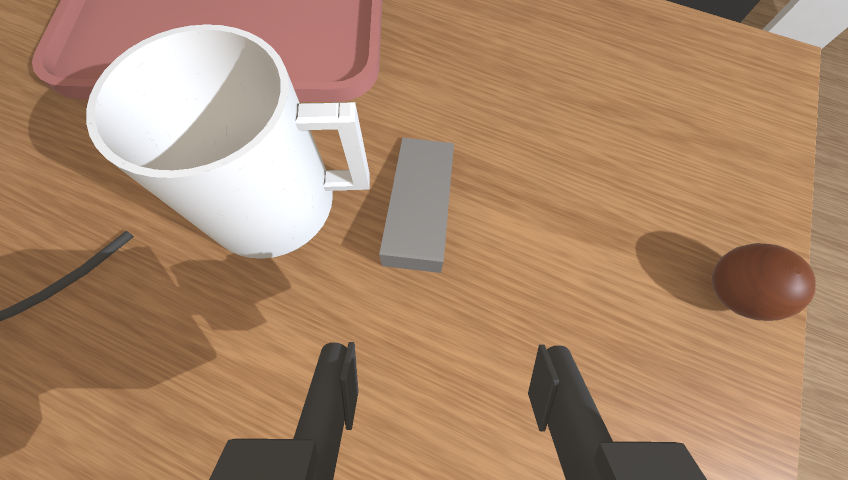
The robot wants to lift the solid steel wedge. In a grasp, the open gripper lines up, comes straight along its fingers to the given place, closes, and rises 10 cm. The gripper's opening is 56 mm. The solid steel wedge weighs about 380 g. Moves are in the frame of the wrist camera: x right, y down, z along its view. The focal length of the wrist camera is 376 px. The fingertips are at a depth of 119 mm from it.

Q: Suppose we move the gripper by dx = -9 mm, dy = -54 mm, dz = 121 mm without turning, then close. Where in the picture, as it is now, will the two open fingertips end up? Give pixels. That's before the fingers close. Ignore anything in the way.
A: (376, 217) and (464, 219)

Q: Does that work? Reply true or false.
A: true

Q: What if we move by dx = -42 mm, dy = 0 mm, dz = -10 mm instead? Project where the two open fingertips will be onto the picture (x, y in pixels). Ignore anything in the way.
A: (207, 378) and (400, 381)

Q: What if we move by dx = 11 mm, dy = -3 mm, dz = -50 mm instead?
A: (366, 441) and (667, 443)

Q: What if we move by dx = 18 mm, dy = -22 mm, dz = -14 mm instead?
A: (413, 306) and (612, 309)

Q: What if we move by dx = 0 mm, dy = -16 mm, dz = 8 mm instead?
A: (361, 311) and (525, 313)
